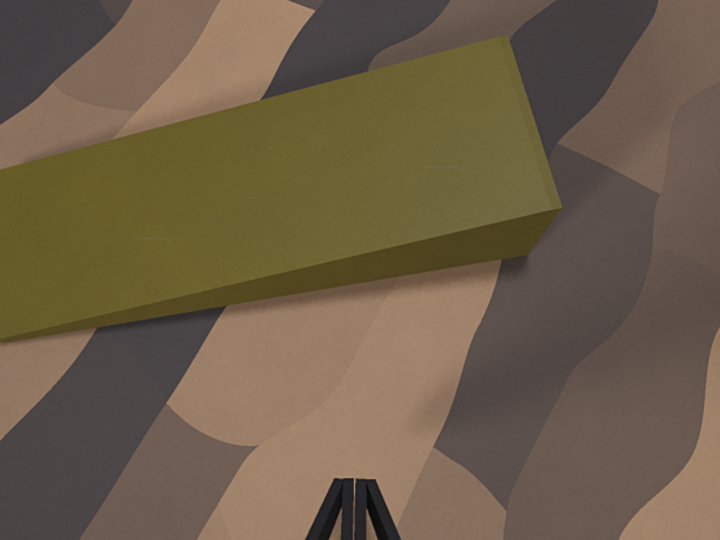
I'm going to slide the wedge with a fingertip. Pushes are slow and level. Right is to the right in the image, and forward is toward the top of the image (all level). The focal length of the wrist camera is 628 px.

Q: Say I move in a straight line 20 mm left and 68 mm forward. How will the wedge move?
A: It slides, and turns clockwise by about 30° (seen from above).

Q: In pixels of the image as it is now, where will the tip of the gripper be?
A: [264, 152]

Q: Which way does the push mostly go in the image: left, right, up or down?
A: up

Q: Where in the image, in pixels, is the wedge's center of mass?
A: [324, 187]
